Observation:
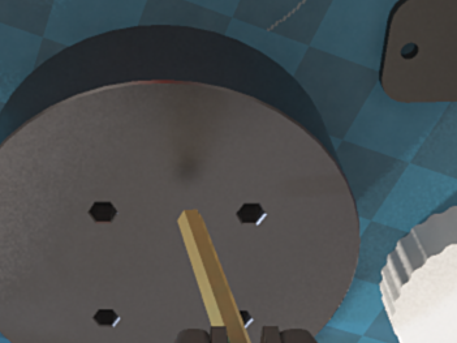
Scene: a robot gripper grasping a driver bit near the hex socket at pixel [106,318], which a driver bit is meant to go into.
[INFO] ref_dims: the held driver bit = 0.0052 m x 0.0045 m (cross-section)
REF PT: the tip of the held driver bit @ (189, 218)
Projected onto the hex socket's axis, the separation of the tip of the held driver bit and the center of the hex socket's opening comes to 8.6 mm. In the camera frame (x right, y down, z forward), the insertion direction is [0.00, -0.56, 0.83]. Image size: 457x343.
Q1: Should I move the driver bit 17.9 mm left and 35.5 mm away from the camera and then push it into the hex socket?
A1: Not yet. Tilt the driver bit's tail end 8 degrees left and 6 degrees away from the camera, pivoting on its tip. Then make that move, and slide it straight in.
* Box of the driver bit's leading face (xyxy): [177, 208, 201, 228]
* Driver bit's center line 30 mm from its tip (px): (222, 310)
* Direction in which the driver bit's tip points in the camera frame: [-0.13, -0.48, 0.87]
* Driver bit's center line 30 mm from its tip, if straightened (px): (198, 325)
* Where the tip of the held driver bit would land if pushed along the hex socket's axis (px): (188, 194)
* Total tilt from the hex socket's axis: 9 degrees
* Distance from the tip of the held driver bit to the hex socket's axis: 39.8 mm
